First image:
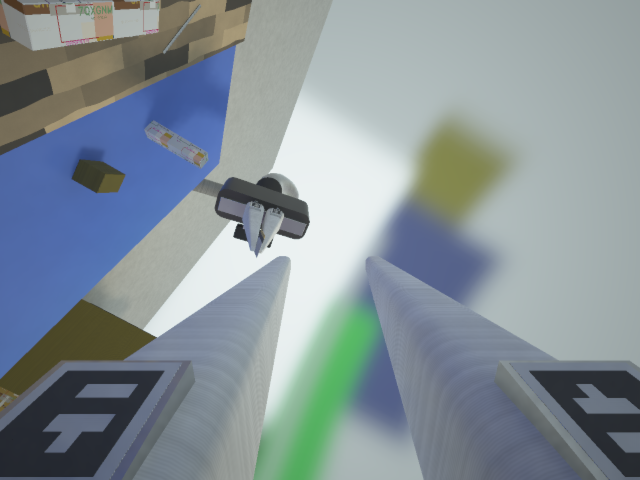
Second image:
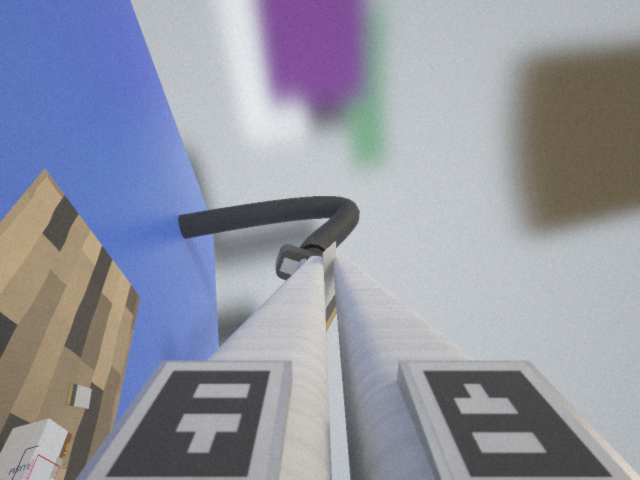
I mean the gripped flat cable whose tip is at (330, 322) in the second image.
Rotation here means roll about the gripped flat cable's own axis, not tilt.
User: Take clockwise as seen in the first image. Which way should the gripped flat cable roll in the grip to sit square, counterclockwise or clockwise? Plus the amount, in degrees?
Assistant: clockwise, 17.4°
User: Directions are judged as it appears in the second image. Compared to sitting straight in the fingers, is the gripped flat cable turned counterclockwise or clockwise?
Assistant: clockwise
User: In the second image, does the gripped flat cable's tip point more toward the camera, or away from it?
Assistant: away
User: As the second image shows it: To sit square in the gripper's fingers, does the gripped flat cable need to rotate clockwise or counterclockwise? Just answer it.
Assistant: counterclockwise
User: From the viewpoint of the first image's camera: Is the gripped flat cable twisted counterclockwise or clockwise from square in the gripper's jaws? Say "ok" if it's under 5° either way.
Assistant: counterclockwise
